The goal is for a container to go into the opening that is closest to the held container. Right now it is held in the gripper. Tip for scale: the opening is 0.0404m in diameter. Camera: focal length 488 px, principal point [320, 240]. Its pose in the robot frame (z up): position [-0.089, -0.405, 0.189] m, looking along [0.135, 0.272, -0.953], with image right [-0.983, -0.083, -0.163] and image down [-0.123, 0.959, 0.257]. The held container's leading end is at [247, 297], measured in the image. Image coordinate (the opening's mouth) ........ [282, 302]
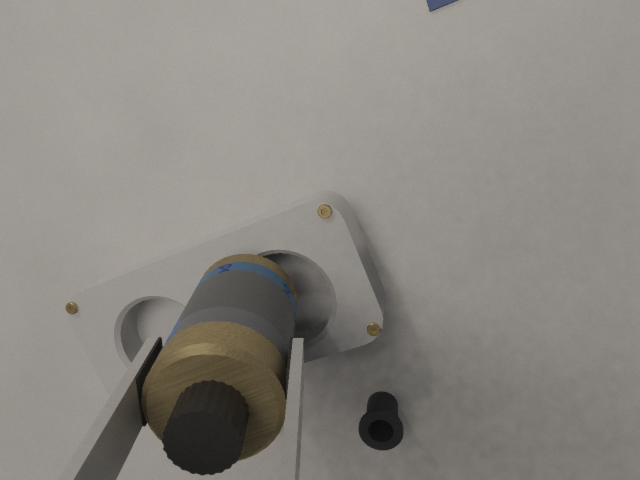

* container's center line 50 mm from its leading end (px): [224, 372]
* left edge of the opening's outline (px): [234, 299]
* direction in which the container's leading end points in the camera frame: [0.00, -0.34, 0.94]
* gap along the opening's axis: 0.56 cm
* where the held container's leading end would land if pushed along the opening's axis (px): [252, 292]
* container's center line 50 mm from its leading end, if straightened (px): [196, 360]
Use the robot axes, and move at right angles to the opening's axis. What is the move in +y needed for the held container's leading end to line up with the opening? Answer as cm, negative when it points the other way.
0.23
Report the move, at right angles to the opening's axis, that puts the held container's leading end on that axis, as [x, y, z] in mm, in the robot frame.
[-12.8, 2.3, 0.0]
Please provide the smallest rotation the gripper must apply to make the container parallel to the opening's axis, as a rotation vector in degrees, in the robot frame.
[4, 10, 0]
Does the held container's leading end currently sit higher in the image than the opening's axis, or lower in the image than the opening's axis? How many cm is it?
higher, 0.34 cm
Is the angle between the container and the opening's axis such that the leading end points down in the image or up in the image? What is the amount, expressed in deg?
up, 5°
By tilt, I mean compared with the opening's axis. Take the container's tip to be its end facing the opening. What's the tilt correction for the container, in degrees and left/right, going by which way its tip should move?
9° right
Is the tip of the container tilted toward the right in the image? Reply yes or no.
no
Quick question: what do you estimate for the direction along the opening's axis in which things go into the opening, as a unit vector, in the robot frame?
[0.00, 0.00, -1.00]
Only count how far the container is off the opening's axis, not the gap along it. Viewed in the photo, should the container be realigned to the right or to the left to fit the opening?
Right
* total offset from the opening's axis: 1.30 cm
